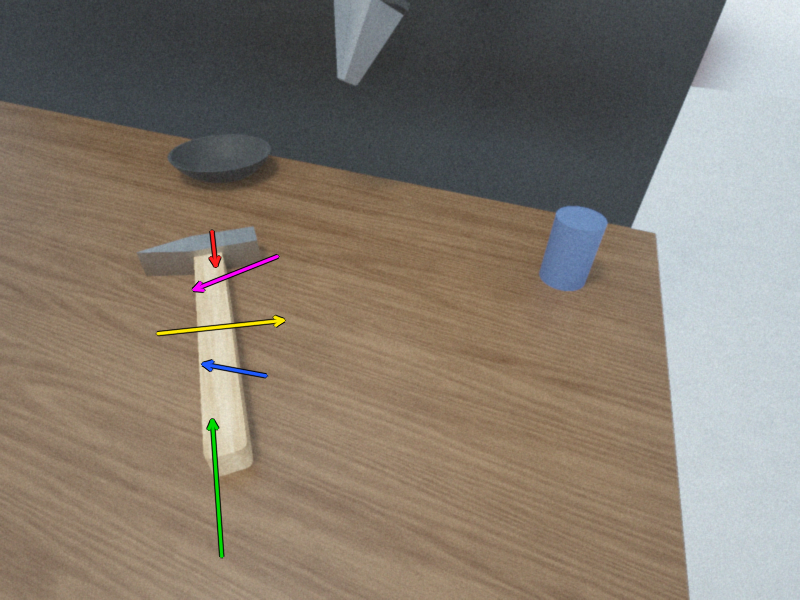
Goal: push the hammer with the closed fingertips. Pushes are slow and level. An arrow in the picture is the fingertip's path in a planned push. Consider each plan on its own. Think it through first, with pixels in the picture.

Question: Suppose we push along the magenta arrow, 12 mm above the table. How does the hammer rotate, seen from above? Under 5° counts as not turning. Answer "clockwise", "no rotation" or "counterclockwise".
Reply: Center of mass: [213, 261]
Path: [277, 256] to [194, 289]
Looking along the push, its line passes 27 mm left of the center of mass.
Pushing on the left turns it clockwise.
Answer: clockwise

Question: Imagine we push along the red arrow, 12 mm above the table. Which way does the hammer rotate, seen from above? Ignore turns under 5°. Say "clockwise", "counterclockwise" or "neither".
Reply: Center of mass: [213, 261]
Path: [211, 231] to [215, 265]
Looking along the push, its line passes 1 mm left of the center of mass.
That leaves almost no lever to turn it.
Answer: neither
